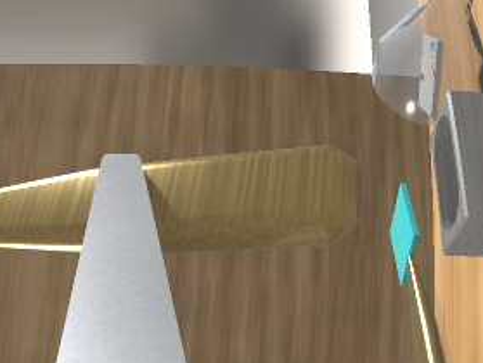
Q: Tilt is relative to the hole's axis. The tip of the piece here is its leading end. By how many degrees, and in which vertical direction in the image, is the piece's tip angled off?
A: 7° up
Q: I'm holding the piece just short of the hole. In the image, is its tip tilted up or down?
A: Up
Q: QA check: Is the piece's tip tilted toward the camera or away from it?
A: The tip is tilted 18° toward the camera.
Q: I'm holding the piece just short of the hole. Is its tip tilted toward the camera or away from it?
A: Toward the camera.
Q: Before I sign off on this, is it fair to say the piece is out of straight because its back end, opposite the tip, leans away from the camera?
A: Yes
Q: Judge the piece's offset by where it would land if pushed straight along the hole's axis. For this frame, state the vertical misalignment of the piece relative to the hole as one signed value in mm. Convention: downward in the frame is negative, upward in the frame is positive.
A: -3.5 mm
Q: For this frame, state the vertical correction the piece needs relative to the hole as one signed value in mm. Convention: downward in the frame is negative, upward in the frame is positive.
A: +3.5 mm
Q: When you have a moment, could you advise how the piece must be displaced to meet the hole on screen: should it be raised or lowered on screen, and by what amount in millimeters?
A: Raised, 3.5 mm
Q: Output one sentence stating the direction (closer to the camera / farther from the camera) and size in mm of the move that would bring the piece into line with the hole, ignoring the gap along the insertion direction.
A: Move it 4.1 mm closer to the camera.
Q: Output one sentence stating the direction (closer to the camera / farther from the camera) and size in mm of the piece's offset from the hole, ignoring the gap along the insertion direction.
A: The piece is 4.1 mm farther from the camera.
